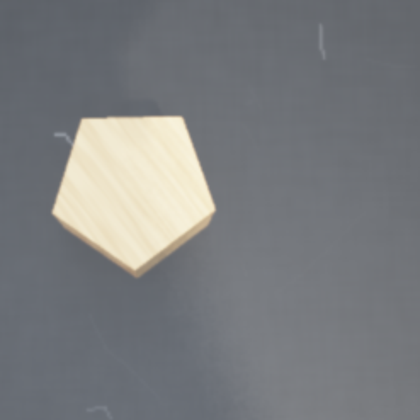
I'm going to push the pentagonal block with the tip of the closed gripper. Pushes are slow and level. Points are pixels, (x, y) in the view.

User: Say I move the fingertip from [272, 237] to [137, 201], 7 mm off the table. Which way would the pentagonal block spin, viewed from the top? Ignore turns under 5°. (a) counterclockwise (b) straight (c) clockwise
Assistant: b

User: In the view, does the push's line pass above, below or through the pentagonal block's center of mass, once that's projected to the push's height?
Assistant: Through it

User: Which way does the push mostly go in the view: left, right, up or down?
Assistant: left
